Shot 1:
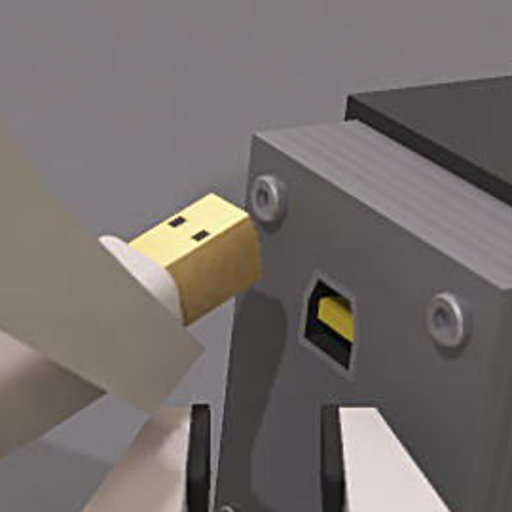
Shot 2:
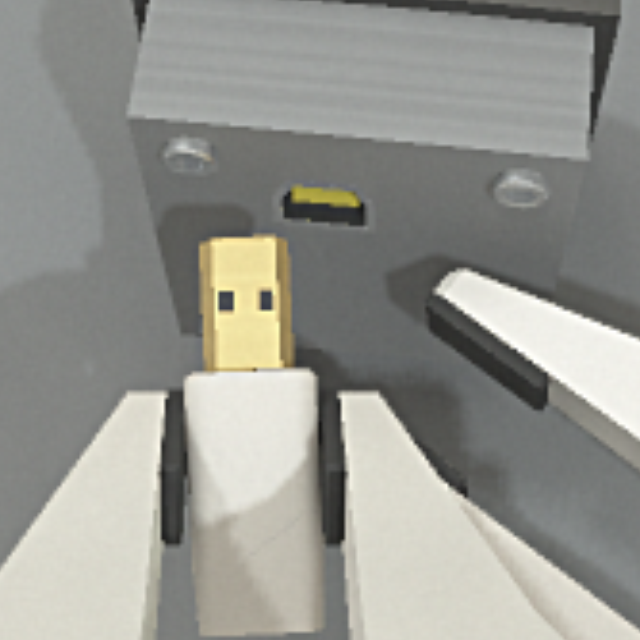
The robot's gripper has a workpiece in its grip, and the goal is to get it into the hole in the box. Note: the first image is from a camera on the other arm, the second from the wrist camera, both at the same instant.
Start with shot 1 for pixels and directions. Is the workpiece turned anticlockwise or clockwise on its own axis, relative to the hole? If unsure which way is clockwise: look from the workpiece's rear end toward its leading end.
clockwise
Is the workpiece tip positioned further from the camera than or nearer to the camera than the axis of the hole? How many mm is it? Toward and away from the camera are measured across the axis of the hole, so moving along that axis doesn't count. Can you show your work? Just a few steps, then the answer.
Shot 1: leading end at x=235, y=231, hole at x=330, y=322
Shot 2: leading end at x=243, y=242, hole at x=324, y=205
Let g be the gap along the axis, d the offset away from shot 1's camera, and s the offset downward in shot 1
s ≈ -10.9 mm
In shot 1 it looks 7.6 mm out along the axis: 0.83 g + 0.56 d + 0.02 s = 7.6
In shot 2 it looks -6.8 mm across the axis (right is positive): -0.83 d + 0.56 s = -6.8
Solving: g = 8.9 mm, d = 0.8 mm
So: further, 0.8 mm
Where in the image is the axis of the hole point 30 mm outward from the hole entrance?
x=72, y=375
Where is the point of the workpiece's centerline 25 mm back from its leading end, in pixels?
x=39, y=354
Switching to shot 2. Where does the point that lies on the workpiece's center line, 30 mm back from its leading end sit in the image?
x=258, y=574
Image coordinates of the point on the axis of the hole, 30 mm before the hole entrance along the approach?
x=284, y=501
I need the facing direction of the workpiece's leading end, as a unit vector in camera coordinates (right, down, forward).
[-0.05, -0.99, 0.12]
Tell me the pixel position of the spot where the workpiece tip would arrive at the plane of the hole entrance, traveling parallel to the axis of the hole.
x=256, y=156
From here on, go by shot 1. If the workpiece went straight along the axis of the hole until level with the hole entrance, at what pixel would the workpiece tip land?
x=306, y=220
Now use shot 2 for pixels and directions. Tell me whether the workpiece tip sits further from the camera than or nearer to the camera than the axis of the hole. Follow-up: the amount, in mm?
nearer, 8.4 mm
